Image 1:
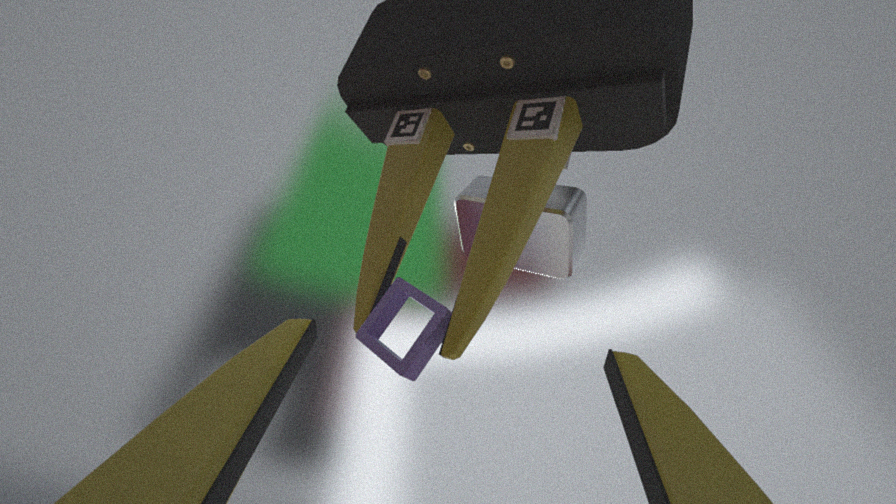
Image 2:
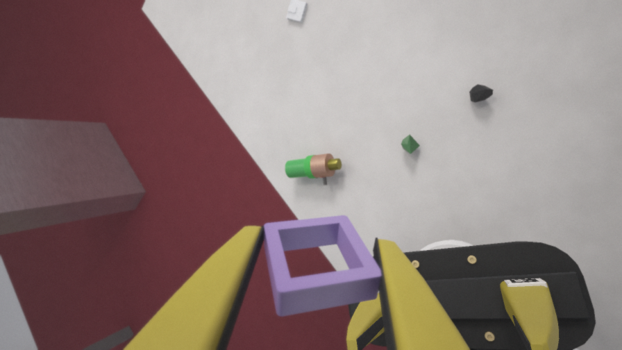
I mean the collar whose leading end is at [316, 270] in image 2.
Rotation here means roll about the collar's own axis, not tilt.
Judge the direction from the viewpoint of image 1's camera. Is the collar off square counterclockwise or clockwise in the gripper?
Clockwise
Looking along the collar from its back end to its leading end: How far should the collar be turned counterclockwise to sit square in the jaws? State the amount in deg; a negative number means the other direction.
-19
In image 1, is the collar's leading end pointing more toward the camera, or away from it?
Toward
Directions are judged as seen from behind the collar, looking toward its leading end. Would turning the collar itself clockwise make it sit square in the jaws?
Yes
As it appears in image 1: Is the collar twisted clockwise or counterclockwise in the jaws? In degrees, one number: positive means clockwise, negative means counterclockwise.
+19
